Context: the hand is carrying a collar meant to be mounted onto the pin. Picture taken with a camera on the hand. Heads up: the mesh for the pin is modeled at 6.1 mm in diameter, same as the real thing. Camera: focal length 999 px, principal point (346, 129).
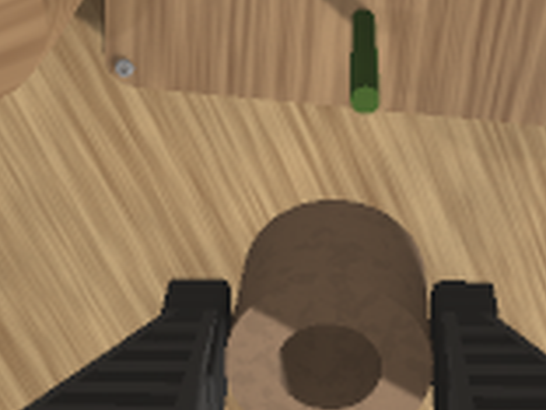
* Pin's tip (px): (365, 100)
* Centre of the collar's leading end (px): (334, 278)
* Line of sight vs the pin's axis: 22°
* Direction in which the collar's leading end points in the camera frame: [0.03, -0.42, 0.91]
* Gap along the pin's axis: 0.0657 m
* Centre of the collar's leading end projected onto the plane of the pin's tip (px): (340, 105)
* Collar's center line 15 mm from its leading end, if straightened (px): (332, 340)
